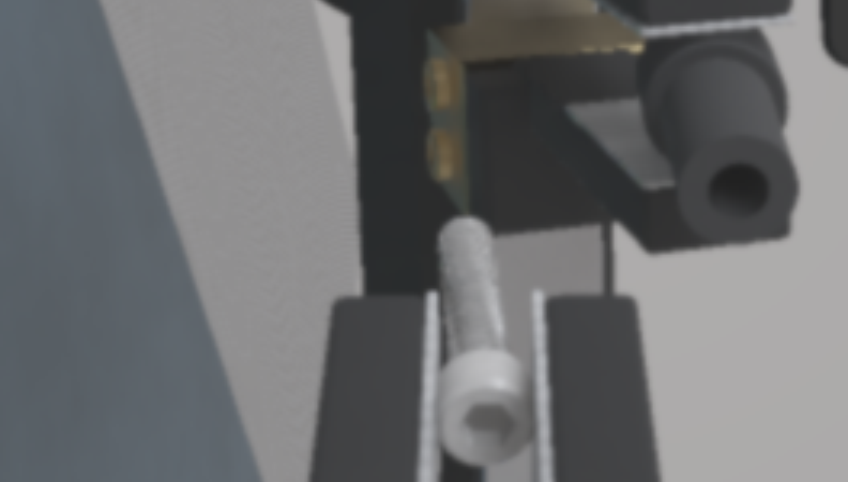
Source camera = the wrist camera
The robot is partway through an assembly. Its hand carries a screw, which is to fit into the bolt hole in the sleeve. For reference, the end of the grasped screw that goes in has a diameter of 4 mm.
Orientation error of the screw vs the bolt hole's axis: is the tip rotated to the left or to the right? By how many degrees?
left, 4°
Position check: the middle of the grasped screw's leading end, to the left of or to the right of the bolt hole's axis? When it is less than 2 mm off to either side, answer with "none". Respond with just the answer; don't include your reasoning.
left
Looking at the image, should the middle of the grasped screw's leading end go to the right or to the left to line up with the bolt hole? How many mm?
right, 20.6 mm
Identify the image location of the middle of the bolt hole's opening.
(738, 191)
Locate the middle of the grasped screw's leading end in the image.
(465, 240)
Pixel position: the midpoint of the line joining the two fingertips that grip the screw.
(485, 380)
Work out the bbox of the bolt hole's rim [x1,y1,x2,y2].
[707, 163, 769, 219]
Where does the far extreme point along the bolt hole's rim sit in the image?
(741, 219)
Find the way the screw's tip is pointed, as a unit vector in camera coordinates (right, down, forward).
[-0.10, -0.35, 0.93]
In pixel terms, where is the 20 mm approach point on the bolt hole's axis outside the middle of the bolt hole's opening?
(774, 322)
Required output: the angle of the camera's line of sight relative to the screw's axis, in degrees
27°
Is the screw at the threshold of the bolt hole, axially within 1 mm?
no
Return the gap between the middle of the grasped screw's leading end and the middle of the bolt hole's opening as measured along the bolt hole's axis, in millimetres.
7.2 mm
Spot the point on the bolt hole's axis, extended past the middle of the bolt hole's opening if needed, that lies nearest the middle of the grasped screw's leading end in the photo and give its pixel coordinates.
(750, 234)
